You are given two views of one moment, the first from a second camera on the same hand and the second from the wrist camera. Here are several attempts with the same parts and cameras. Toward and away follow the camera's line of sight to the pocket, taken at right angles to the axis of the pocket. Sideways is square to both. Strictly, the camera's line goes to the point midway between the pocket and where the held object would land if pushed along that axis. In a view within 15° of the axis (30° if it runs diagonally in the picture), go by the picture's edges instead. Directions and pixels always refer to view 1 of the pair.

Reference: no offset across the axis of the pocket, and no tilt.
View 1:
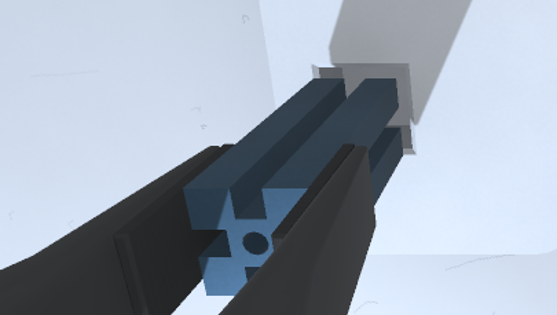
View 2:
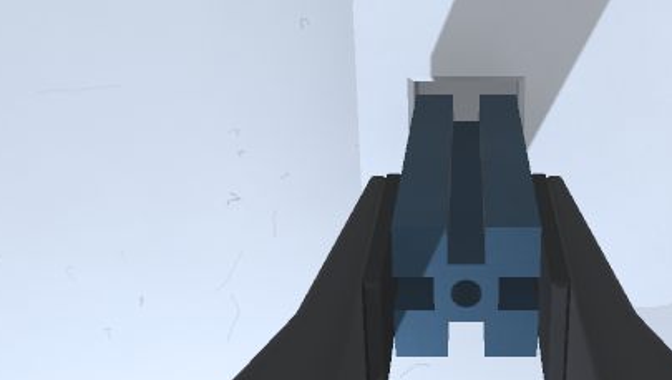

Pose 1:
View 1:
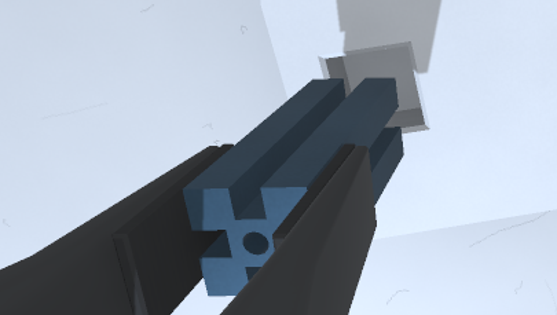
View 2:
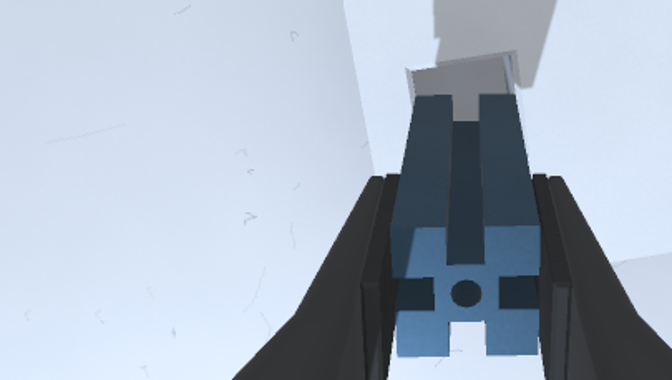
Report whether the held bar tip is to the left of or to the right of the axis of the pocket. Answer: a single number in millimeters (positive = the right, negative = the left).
-0.3
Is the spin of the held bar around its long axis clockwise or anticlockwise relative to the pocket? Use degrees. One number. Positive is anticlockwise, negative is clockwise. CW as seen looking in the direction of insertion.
-6.7

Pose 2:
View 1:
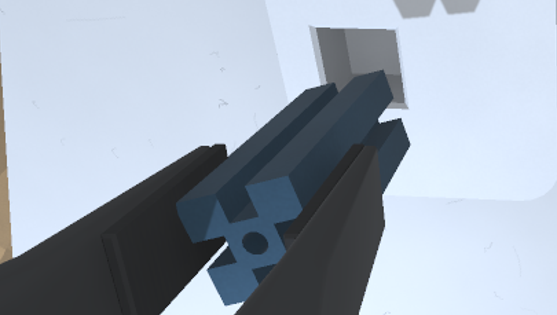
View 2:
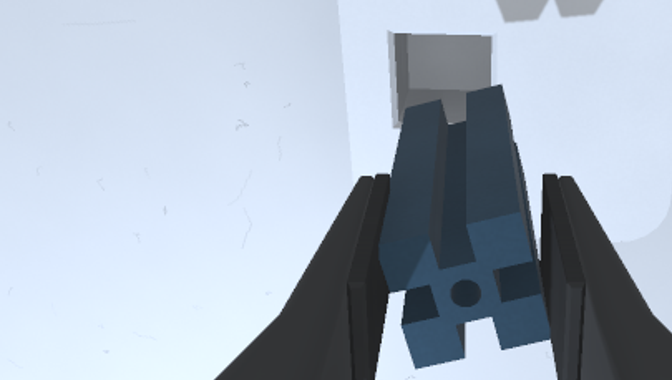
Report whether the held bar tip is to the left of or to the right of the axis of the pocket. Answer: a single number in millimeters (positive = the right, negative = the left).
+7.1
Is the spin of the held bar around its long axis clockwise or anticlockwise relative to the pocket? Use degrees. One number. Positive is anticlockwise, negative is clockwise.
+14.4

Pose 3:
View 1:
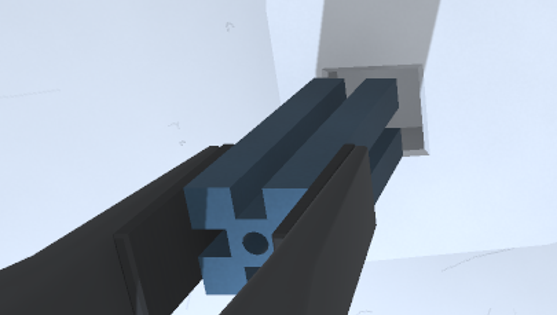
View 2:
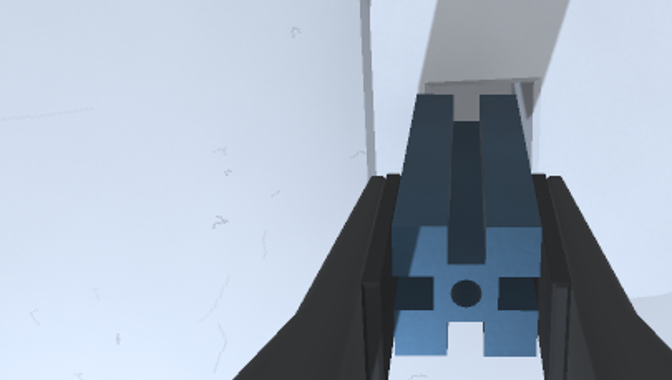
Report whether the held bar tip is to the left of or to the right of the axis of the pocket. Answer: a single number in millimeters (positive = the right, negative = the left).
-4.1
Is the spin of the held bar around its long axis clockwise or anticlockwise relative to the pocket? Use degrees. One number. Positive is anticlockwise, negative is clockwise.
-0.4
